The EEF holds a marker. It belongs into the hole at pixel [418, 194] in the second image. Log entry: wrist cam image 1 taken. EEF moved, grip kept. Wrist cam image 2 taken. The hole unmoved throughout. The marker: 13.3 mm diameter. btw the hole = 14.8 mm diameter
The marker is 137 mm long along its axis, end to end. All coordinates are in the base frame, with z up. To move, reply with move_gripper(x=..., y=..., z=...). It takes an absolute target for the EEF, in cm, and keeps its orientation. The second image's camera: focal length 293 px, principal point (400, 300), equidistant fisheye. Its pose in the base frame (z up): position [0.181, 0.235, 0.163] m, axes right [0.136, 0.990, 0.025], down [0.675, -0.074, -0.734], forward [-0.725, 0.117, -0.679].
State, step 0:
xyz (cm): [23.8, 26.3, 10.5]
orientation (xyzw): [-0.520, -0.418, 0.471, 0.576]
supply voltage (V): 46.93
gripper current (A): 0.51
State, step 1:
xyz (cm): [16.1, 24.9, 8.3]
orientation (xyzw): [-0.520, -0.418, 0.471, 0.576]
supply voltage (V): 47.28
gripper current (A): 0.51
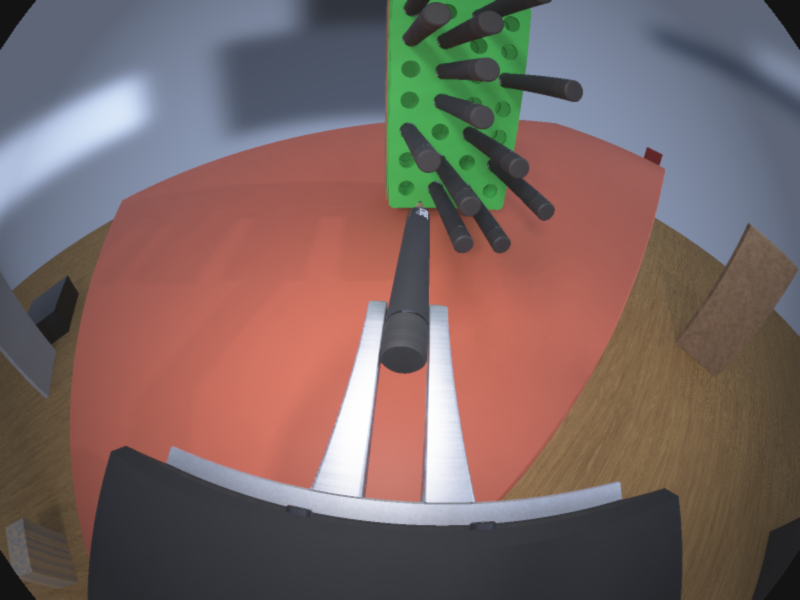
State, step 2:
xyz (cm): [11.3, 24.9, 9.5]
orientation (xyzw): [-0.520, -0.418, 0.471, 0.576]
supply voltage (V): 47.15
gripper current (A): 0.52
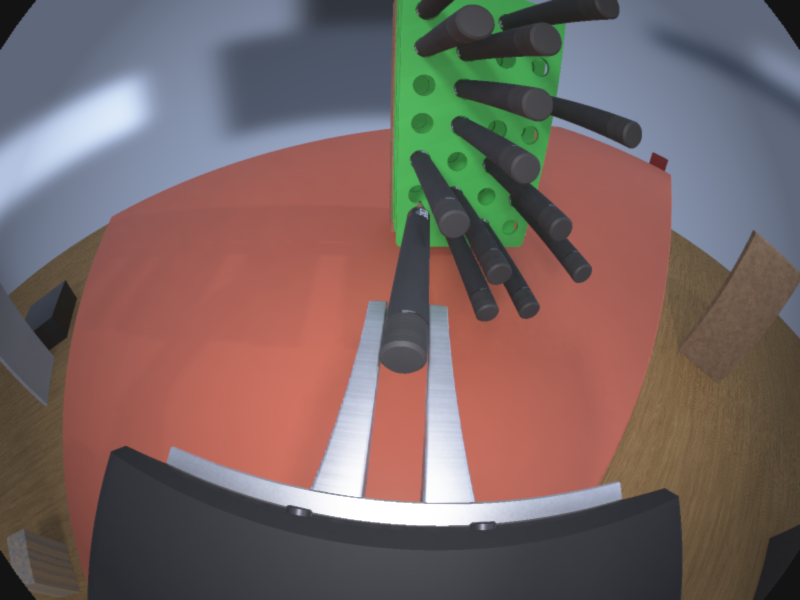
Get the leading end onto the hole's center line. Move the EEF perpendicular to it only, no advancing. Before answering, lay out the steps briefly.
Now at [11.3, 24.9, 9.5]
Move by [0.0, 0.1, -0.2]
x: 11.3 + 0.0 = 11.3
y: 24.9 + 0.1 = 25.0
z: 9.5 - 0.2 = 9.3
So: move_gripper(x=11.3, y=25.0, z=9.3)
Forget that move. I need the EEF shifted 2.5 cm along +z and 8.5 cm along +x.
move_gripper(x=19.8, y=24.9, z=12.0)
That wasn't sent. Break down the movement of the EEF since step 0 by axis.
[-12.5, -1.4, -1.0]
